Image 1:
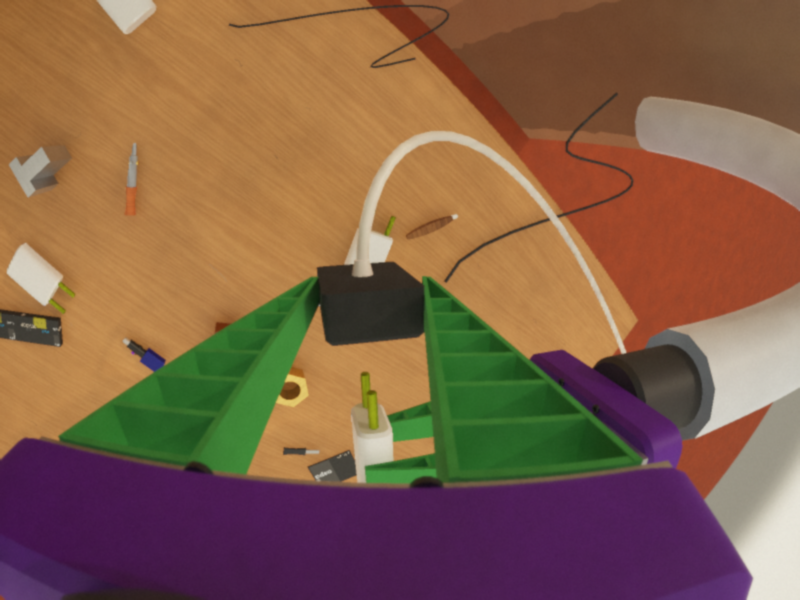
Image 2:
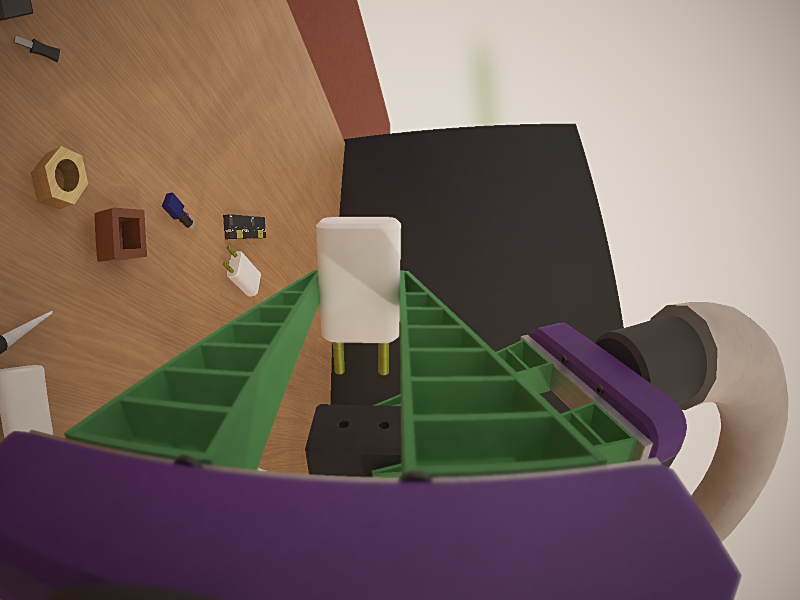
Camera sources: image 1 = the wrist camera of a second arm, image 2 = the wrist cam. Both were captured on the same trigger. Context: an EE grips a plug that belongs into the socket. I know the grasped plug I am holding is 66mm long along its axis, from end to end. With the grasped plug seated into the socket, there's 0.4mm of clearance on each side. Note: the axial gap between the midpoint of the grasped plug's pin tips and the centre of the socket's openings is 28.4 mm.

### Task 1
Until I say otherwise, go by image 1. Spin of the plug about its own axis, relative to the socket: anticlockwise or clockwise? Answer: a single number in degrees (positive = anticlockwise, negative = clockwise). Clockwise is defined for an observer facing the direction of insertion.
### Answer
0.0
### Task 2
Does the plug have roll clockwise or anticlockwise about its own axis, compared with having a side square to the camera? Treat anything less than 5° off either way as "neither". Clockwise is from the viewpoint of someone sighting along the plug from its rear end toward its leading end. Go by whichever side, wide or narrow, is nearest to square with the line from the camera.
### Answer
clockwise
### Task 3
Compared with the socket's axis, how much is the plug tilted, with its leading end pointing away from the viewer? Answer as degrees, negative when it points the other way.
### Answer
0.0
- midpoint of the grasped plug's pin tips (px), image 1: x=368, y=381
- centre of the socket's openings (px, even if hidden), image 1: x=364, y=320
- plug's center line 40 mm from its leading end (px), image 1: x=373, y=455
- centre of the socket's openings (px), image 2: x=363, y=424
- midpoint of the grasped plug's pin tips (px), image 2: x=361, y=372
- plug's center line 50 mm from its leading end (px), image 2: x=359, y=260
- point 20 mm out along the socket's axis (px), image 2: x=362, y=389
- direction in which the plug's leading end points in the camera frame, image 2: [-0.02, 0.93, 0.37]
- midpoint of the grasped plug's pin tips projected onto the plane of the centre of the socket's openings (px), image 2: x=363, y=424
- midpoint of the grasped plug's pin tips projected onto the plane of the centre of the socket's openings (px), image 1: x=364, y=320
